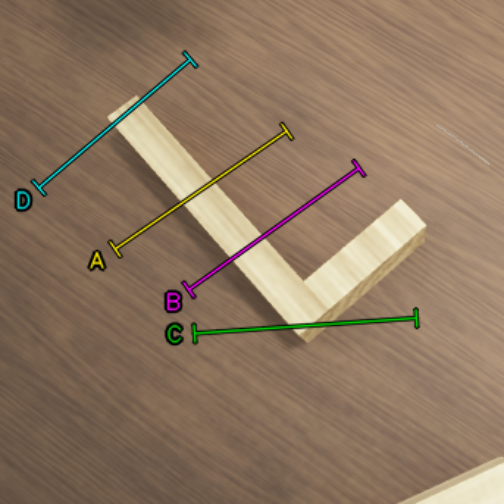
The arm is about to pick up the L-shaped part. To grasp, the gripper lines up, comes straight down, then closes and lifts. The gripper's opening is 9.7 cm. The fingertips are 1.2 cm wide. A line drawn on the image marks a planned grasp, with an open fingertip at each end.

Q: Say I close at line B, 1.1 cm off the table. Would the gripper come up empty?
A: No
